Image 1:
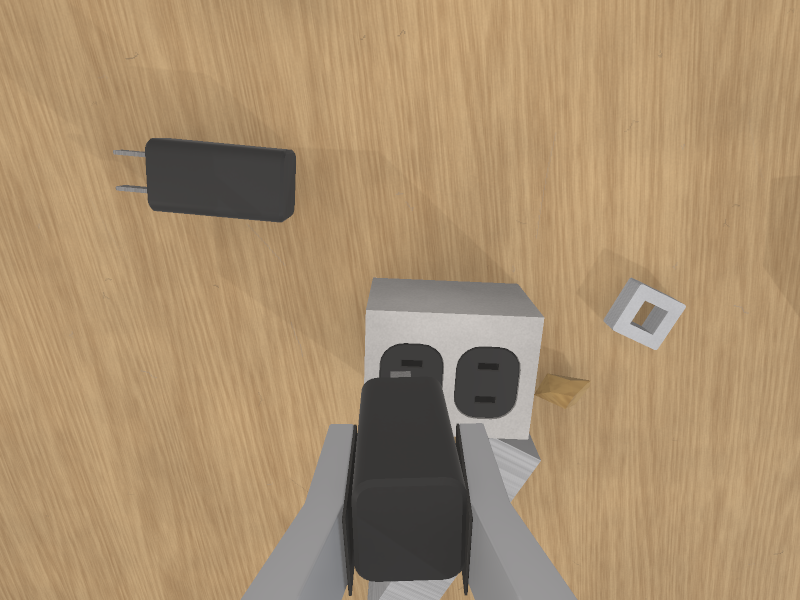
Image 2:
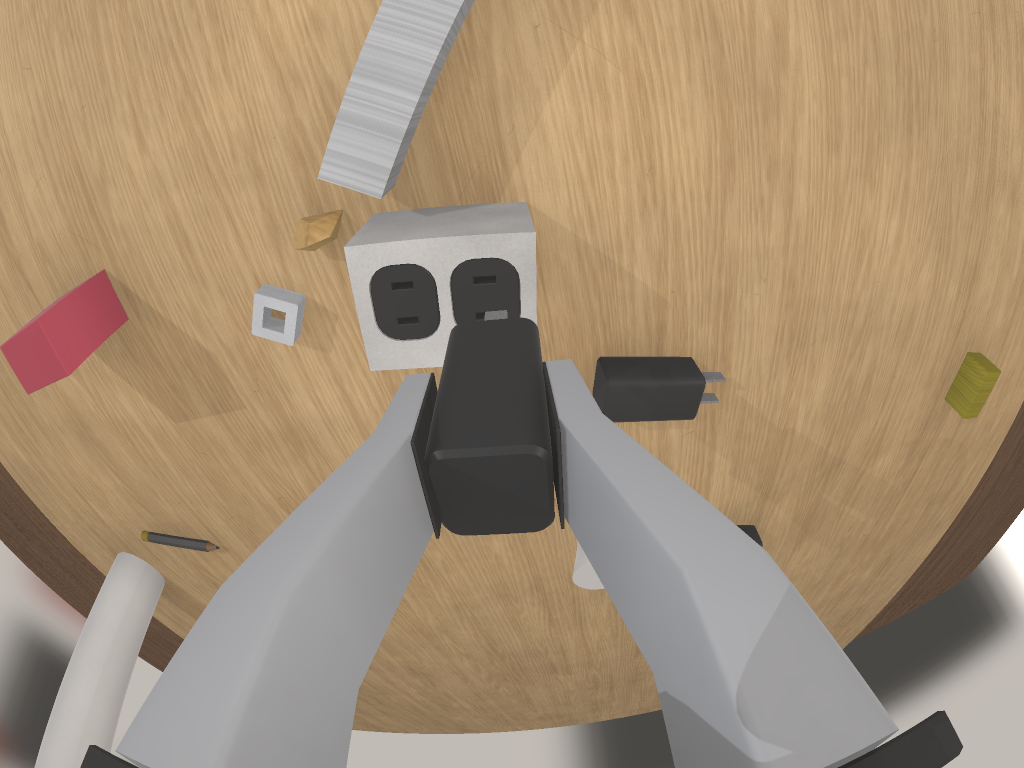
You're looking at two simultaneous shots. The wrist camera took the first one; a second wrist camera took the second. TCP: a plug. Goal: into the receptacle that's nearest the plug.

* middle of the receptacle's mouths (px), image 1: (411, 380)
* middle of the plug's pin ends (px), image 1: (400, 391)
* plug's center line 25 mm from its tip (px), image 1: (403, 434)
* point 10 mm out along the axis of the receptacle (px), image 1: (411, 394)
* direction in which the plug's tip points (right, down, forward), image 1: [-0.03, -0.29, 0.96]
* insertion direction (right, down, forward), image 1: [0.01, -0.30, 0.95]
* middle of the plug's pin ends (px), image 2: (498, 331)
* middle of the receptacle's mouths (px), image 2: (485, 298)
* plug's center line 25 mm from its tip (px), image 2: (496, 381)
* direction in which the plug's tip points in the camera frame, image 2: [-0.01, -0.59, 0.81]
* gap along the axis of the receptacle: 16 mm
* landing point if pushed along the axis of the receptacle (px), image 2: (497, 308)
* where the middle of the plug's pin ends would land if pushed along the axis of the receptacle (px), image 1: (400, 370)
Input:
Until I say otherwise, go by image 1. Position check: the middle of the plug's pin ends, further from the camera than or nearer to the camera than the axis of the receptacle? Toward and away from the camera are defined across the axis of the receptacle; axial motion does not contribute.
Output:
nearer
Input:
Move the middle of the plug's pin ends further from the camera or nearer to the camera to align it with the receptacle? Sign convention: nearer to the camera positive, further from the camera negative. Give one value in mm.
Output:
-4
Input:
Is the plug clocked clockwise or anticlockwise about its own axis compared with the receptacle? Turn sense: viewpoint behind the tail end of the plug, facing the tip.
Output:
anticlockwise
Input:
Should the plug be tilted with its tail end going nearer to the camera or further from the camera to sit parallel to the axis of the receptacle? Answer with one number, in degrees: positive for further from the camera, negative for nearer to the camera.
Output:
0
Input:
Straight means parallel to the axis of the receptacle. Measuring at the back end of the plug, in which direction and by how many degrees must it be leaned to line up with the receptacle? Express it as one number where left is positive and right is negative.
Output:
+2°
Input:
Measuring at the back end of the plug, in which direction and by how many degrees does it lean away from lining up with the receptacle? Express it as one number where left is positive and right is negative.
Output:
-2°
